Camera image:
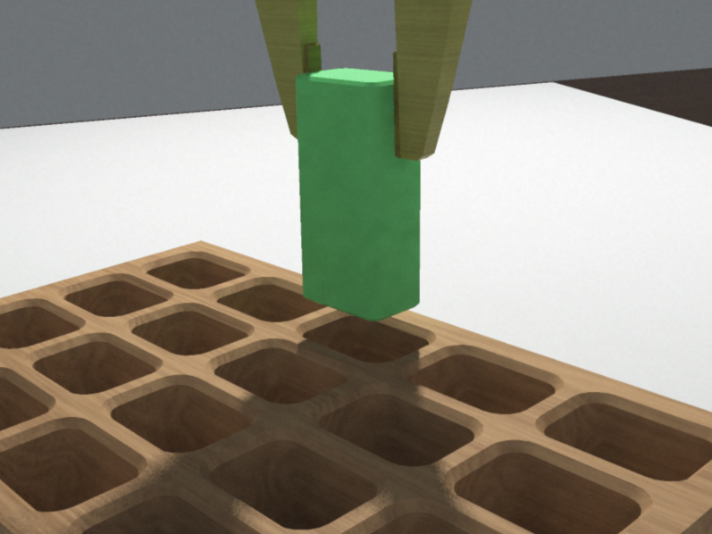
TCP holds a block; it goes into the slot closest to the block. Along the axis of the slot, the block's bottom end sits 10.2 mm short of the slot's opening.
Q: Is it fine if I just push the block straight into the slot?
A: Yes. It's lined up and straight, so guide it straight in.

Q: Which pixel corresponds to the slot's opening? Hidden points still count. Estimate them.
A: (364, 333)

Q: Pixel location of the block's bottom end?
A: (360, 301)

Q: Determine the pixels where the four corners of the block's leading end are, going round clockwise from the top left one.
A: (302, 297), (348, 282), (420, 305), (374, 322)

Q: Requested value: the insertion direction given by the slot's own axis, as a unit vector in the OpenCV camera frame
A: [0.04, 0.94, 0.33]

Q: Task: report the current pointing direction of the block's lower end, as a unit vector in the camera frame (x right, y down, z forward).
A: [0.02, 0.95, 0.31]

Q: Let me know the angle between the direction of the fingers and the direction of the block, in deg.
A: 2 degrees

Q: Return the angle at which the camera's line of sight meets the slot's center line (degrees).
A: 67 degrees

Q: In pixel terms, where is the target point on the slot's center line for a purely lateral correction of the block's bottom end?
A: (363, 299)

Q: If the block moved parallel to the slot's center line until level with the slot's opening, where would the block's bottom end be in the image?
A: (361, 334)
